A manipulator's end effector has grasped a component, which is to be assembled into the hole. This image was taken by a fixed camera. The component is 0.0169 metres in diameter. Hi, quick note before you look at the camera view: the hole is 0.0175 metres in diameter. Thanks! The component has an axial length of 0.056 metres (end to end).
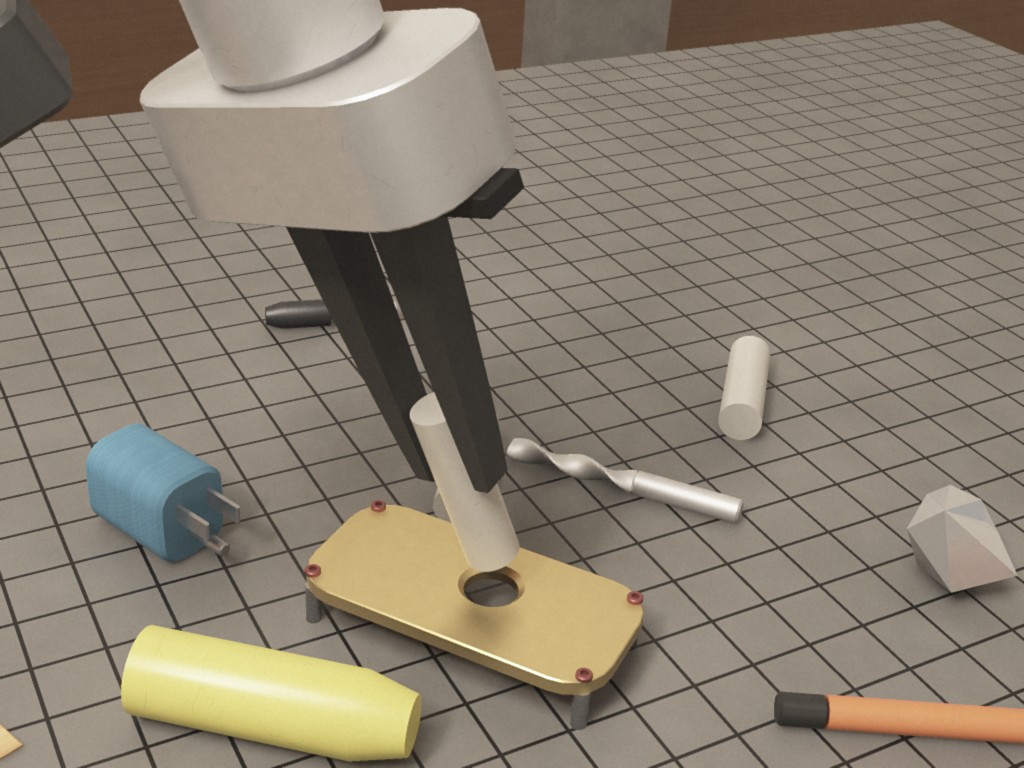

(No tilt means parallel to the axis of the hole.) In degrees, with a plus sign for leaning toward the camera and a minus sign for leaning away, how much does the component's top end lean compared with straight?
+3°

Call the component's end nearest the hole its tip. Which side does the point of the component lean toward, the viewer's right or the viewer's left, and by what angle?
The viewer's right, 19°
